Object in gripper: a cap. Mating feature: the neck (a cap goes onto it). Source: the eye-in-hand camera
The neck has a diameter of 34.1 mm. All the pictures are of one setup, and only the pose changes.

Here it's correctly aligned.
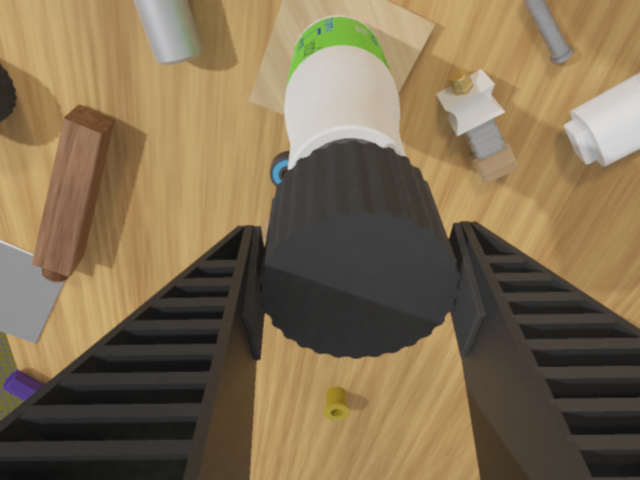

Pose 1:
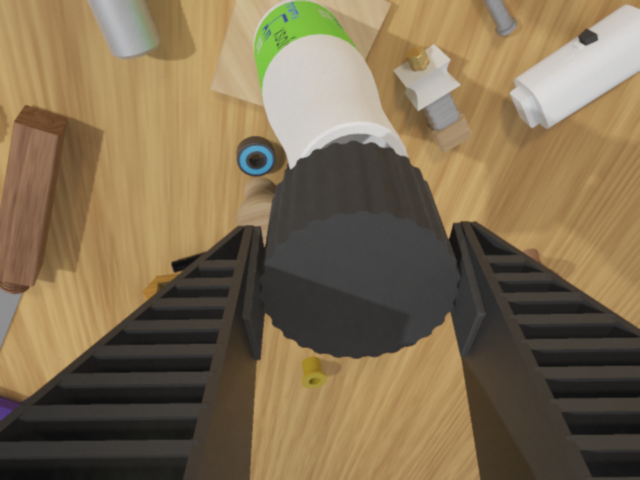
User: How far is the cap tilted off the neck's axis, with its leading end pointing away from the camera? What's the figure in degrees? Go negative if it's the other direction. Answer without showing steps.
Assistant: 7

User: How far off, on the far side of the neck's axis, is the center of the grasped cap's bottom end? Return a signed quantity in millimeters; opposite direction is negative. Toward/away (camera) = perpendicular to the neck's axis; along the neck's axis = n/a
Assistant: -5.0
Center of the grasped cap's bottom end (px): (351, 214)

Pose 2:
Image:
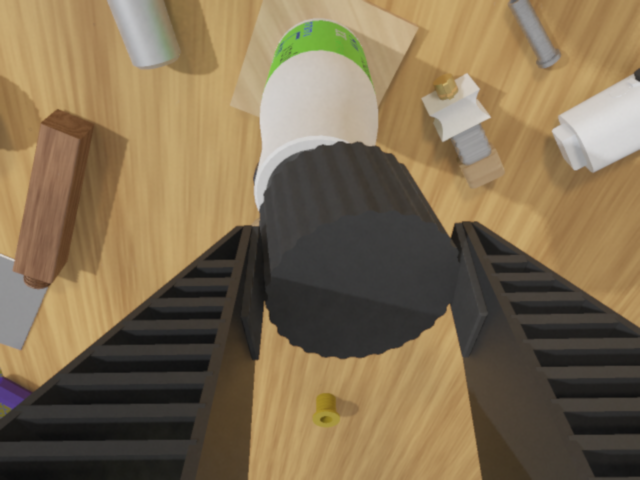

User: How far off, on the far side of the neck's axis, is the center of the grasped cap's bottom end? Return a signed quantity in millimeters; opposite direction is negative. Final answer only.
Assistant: 0.0
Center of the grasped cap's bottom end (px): (339, 215)

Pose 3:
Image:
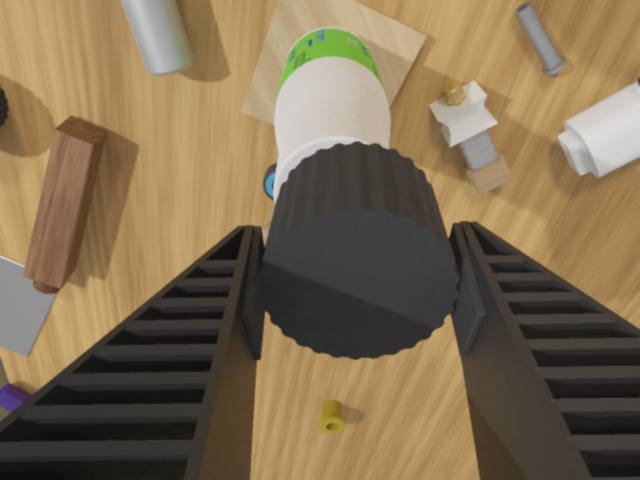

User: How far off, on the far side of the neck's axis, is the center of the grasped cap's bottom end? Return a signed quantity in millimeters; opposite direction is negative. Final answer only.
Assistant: -0.6
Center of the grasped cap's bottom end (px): (355, 216)

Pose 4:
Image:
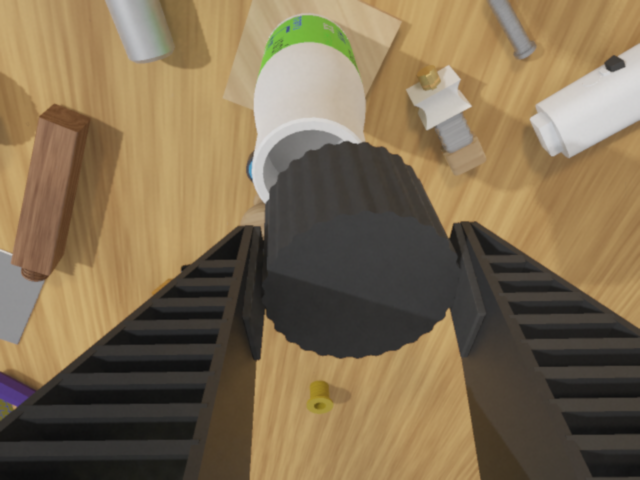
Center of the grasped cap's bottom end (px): (345, 215)

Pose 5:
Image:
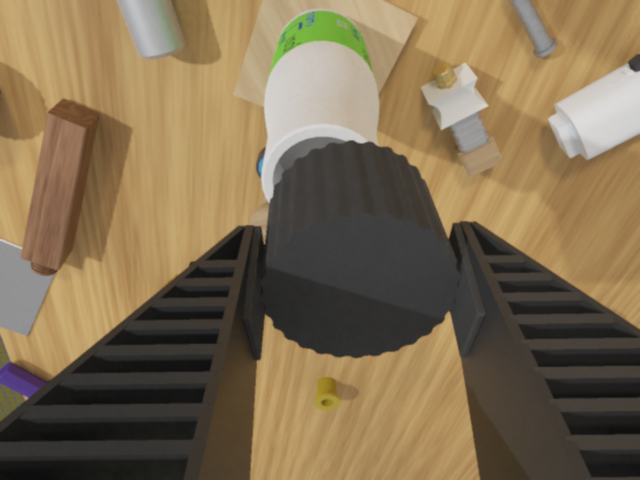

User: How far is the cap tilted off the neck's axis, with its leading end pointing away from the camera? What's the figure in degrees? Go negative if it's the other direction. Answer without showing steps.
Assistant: 0

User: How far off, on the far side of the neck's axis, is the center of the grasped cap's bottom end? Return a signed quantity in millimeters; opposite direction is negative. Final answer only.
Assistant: -0.3
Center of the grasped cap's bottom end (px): (349, 214)
